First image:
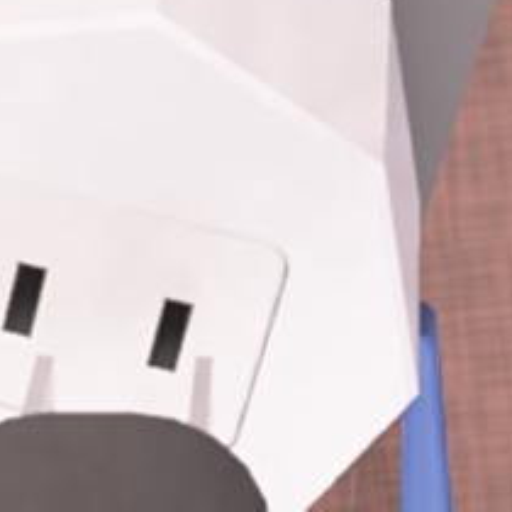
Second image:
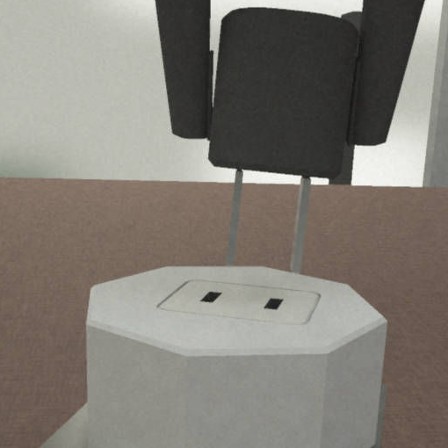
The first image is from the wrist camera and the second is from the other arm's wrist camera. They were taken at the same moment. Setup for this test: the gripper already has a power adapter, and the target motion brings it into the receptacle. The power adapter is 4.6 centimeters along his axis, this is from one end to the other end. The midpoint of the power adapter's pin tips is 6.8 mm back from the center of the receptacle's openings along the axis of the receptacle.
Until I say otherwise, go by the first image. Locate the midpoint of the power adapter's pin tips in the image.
(125,387)
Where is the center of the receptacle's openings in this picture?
(97,317)
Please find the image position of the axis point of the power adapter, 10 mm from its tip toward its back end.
(109,478)
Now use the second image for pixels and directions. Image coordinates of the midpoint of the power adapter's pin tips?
(262,268)
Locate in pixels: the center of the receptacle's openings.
(242,300)
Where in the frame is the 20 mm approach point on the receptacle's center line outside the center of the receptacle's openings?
(246,199)
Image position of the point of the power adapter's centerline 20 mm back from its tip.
(273,164)
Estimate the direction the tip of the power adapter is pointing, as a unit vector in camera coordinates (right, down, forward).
[-0.10, 0.98, 0.17]
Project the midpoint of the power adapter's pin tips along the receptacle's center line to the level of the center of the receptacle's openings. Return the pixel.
(260,302)
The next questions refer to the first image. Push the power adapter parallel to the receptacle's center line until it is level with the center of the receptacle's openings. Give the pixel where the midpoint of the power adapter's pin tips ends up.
(140,325)
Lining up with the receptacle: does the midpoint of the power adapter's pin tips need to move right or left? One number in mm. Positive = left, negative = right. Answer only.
+4
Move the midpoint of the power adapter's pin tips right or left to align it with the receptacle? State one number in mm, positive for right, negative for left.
-4
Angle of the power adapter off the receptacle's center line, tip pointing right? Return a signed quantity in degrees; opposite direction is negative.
-2.2
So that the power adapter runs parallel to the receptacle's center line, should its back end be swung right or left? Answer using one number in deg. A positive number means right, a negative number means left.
-2.2
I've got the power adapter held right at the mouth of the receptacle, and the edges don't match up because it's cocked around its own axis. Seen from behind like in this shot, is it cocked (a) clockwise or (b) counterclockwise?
b
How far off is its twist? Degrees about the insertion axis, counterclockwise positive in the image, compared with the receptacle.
+13.4
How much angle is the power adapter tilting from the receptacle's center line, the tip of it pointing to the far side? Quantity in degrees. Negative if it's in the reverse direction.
+6.7
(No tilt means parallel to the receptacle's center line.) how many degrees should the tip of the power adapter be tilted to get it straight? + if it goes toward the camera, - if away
+6.7°
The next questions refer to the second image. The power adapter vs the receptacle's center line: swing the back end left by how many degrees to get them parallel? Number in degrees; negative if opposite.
+3.5
